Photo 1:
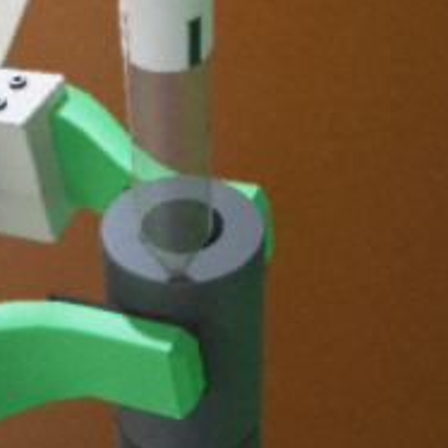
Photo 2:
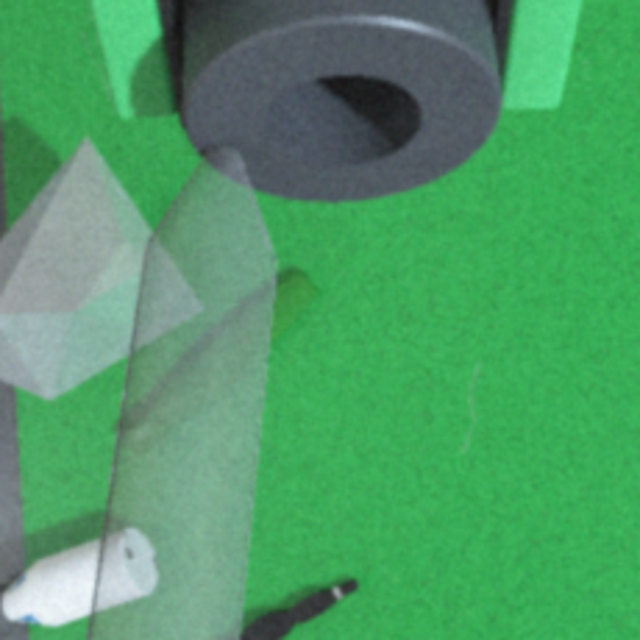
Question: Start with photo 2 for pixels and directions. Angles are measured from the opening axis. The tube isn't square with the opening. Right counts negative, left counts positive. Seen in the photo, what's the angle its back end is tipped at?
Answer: 7°

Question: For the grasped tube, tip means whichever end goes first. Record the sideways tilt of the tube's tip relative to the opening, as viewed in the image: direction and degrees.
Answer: Right, 7°

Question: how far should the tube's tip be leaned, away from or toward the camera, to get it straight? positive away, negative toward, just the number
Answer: +3°

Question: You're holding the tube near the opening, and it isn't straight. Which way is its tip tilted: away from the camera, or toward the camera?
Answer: toward

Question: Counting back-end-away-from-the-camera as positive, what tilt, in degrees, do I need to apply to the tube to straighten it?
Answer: -3 degrees

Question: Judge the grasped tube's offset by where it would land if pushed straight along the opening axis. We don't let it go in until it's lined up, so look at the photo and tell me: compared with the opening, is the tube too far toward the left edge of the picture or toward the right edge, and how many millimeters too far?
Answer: Toward the left edge, 10.3 mm

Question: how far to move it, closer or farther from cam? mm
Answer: closer, 3.6 mm

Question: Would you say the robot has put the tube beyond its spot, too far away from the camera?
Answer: Yes
